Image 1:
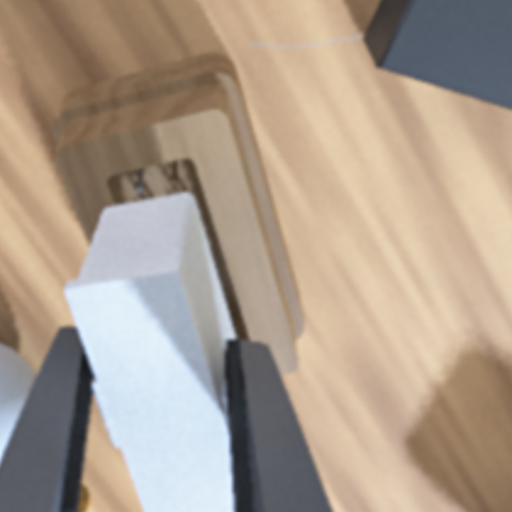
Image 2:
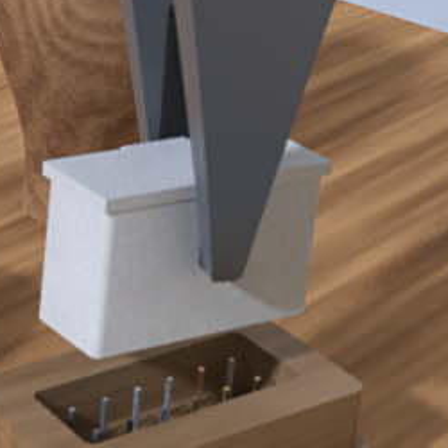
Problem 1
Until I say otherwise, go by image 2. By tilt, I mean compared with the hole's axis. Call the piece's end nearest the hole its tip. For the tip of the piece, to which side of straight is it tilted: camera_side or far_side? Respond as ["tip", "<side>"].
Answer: ["tip", "camera_side"]
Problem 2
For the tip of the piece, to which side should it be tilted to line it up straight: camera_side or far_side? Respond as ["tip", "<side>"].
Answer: ["tip", "far_side"]
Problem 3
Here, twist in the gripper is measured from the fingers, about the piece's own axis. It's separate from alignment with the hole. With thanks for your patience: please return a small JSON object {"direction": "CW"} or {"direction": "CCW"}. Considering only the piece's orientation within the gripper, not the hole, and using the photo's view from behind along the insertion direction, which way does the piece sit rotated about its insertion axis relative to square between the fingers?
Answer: {"direction": "CCW"}
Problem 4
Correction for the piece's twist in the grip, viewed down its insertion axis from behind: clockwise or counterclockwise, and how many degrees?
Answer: Clockwise 18.8°
